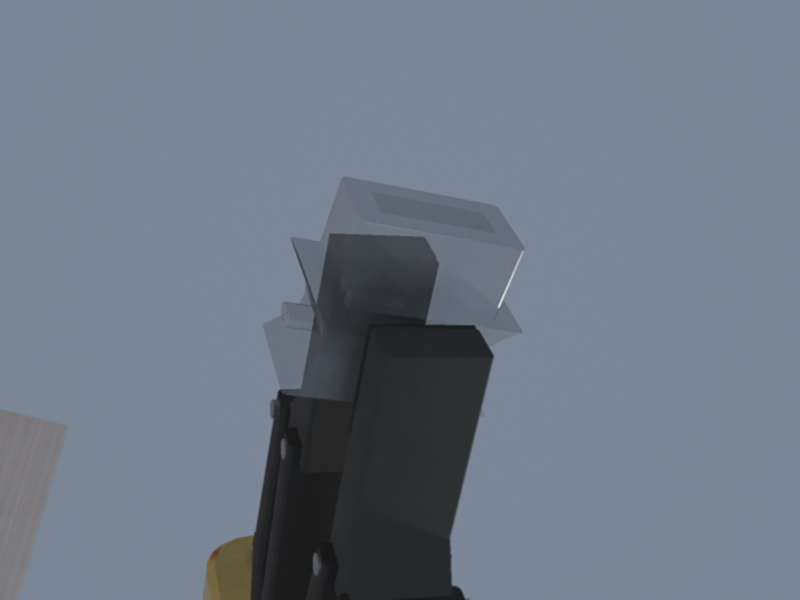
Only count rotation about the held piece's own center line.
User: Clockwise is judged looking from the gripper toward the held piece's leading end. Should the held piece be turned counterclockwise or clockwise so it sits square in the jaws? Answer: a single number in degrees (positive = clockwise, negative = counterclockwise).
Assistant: 0
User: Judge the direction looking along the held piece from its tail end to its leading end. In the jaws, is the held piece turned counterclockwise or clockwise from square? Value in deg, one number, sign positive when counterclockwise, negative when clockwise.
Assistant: 0
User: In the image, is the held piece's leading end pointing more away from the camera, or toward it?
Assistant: toward
